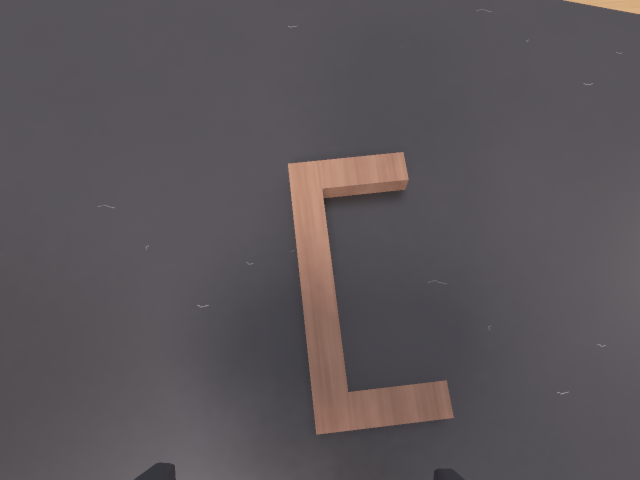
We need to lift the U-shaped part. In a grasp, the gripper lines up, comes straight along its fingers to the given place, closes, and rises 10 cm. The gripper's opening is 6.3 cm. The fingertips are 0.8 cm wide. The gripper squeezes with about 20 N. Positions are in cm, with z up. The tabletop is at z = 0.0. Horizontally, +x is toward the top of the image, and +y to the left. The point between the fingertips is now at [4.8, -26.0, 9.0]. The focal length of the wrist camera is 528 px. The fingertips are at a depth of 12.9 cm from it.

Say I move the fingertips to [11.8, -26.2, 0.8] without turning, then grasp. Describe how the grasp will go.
It's held firmly, and lifts cleanly.

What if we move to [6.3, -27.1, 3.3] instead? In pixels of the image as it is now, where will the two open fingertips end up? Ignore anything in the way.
[251, 414] and [428, 417]

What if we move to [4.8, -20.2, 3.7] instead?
[43, 462] and [229, 465]

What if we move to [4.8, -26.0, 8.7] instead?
[178, 474] and [431, 479]
